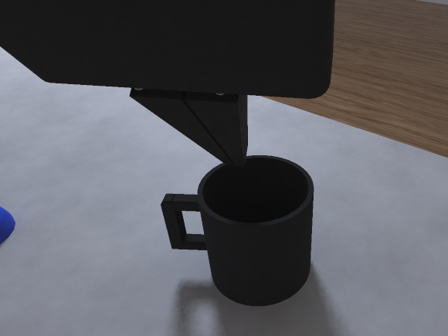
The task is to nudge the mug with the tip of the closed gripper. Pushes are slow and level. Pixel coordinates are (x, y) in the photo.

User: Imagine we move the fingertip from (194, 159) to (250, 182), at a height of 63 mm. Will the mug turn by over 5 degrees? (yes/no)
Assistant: yes
